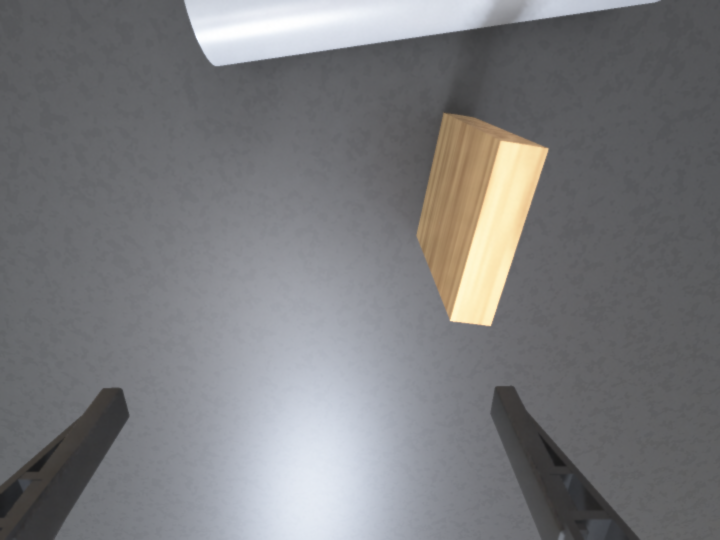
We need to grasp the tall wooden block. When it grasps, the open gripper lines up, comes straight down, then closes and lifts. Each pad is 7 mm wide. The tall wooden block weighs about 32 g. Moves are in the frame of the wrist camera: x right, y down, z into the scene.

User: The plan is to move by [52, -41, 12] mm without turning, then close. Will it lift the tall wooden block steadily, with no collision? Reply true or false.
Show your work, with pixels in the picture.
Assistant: Open fingertips: [323, 252] and [651, 253]
Their height above the table: 69 mm
Way in: clear.
The fingers overlap it by 6 mm from their tips.
Width at the pads: 14 mm
Once gripped, the pads press on it head-on.
Weight: about 32 g
Center of mass: [463, 204], 6 mm horizontally from the middle of where it's gripped
The pads can hold that.
Answer: true

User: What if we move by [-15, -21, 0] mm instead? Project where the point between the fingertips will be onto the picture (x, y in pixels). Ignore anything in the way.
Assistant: [257, 325]

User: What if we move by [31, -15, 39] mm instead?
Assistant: [408, 329]

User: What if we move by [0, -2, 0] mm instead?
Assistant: [311, 393]

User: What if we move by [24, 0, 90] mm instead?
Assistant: [381, 345]
